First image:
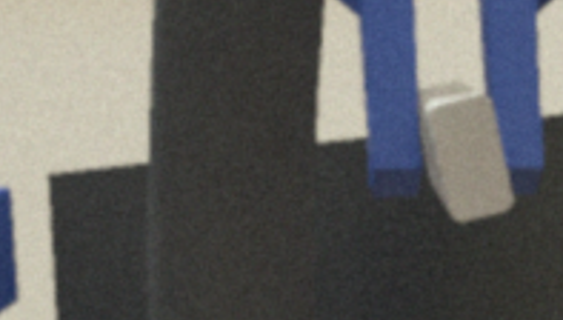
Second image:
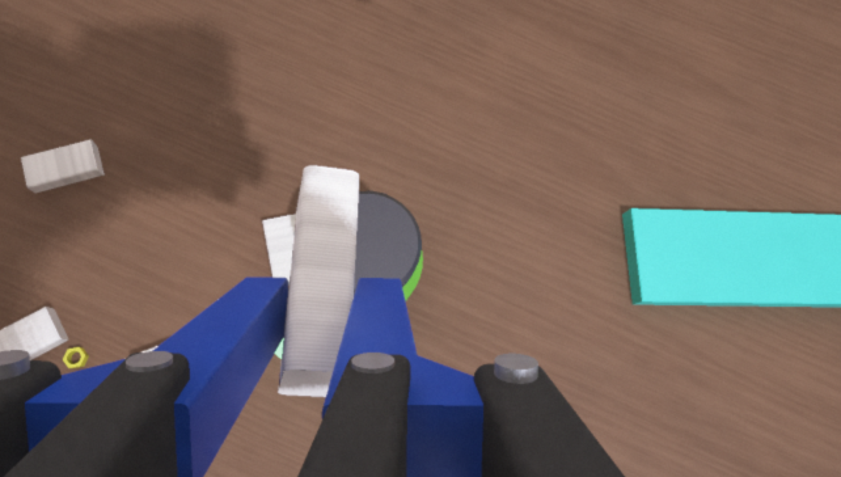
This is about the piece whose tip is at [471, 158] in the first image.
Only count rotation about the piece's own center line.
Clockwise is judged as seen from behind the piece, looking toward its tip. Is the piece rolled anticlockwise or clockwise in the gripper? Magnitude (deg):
13° clockwise

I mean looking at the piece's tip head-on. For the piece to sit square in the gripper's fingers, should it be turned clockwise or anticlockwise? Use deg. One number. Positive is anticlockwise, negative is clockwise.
-13

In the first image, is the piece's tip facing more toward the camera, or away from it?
Toward

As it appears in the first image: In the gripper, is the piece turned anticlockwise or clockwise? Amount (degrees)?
13° anticlockwise

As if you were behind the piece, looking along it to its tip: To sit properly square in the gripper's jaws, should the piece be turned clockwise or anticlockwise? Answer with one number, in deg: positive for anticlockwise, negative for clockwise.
+13
